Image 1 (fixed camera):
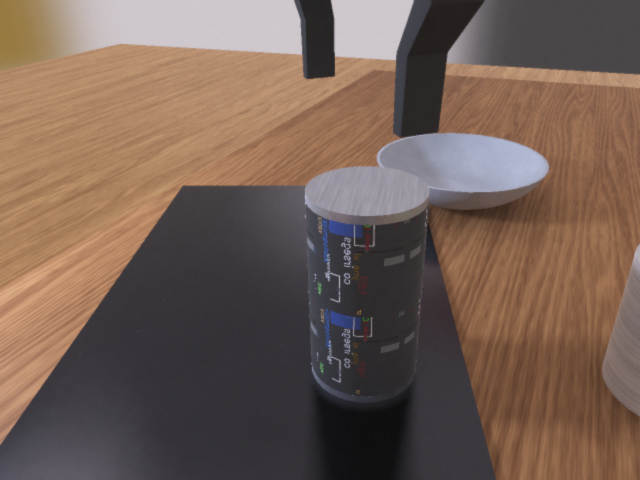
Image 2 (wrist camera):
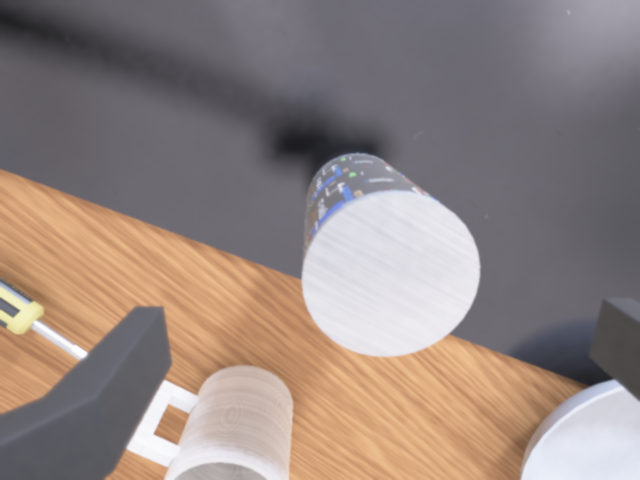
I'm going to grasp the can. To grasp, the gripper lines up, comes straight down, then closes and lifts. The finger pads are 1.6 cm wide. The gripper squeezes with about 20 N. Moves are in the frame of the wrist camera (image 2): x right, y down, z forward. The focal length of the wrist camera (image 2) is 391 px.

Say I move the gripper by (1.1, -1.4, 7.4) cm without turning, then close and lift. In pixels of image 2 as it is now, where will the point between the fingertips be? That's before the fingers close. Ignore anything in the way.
(380, 257)

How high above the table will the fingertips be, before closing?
9.9 cm

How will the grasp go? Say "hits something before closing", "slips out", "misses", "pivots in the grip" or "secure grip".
secure grip
